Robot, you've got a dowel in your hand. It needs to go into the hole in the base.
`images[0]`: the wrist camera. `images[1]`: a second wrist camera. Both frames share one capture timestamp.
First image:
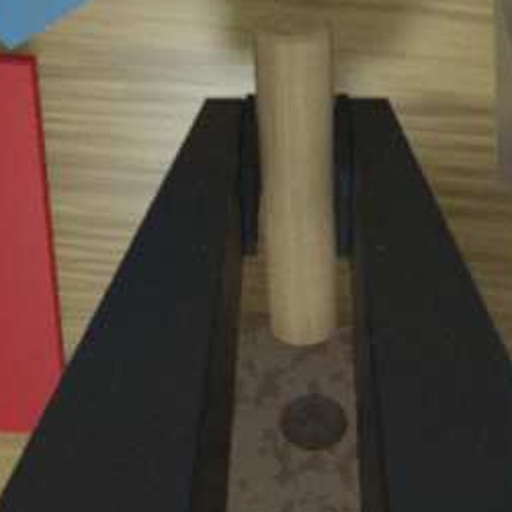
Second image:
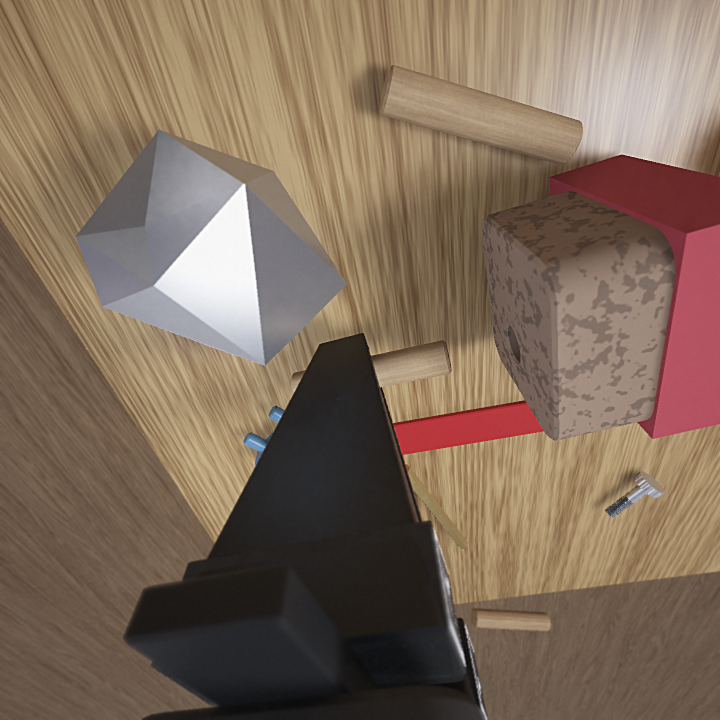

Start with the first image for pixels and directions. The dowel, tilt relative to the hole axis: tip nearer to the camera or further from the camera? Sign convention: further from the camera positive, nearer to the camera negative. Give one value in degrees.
-8
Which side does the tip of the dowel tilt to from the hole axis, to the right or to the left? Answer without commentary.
Right
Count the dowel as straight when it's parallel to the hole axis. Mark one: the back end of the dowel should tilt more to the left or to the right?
right
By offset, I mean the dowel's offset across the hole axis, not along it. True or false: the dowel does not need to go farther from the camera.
True
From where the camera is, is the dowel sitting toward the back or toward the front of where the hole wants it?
back
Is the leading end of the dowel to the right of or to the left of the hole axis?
Left
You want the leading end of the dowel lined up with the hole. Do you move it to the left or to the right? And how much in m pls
Right, 0.0020 m
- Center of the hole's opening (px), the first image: (313, 418)
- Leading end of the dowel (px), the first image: (303, 325)
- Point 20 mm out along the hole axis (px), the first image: (314, 352)
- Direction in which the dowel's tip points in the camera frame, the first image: [0.03, 0.87, 0.49]
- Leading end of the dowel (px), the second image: (448, 356)
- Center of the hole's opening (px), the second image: (512, 344)
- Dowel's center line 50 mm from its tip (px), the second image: (321, 382)
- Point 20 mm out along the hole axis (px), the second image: (454, 359)
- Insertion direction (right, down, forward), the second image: [0.96, -0.26, -0.13]
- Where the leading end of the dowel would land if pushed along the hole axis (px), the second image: (507, 340)
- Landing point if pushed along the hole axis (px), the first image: (303, 395)
